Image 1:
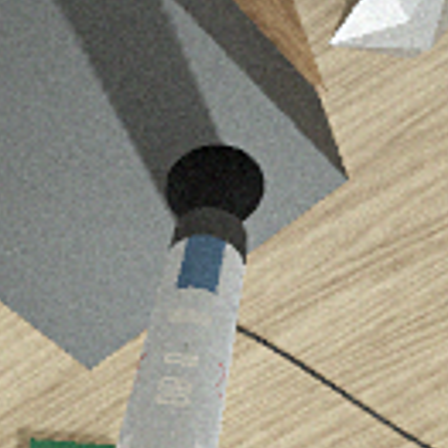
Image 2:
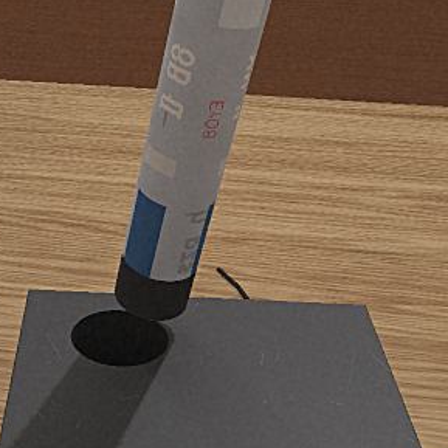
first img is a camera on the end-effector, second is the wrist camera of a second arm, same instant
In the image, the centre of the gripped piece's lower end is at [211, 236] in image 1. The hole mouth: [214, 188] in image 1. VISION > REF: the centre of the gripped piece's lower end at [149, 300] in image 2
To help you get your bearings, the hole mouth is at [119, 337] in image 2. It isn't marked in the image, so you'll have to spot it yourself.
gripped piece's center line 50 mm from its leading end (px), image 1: [172, 422]
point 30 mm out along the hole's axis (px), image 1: [227, 282]
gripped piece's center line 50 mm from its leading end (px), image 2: [208, 60]
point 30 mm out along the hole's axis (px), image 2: [125, 195]
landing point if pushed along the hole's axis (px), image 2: [148, 324]
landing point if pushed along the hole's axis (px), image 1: [209, 220]
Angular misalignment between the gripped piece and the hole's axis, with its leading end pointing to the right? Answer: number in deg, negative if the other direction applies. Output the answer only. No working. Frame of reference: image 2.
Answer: -8
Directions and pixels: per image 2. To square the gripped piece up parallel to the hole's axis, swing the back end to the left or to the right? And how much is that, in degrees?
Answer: left, 8 degrees
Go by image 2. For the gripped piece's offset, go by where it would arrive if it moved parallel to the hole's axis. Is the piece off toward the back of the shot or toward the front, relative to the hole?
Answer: Toward the back
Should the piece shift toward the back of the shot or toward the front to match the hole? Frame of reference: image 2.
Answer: Toward the front
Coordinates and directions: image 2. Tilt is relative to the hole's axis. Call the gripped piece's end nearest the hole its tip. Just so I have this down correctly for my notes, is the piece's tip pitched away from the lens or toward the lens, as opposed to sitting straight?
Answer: Away
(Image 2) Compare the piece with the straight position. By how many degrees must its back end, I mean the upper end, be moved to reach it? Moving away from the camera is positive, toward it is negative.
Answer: +7°
